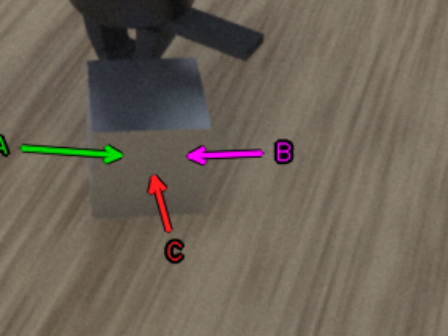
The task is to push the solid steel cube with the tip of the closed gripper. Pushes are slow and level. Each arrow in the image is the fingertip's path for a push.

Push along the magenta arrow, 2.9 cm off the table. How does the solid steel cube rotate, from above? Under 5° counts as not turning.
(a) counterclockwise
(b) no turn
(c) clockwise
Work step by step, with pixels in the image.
The push goes from (260, 153) to (190, 156).
In the image, it goes mostly left.
The center of mass is at (145, 136). Projected to the push's height, it's at (145, 129).
The push's line passes below the center of mass.
Pushing left, below the center of mass, turns it clockwise.
Answer: c
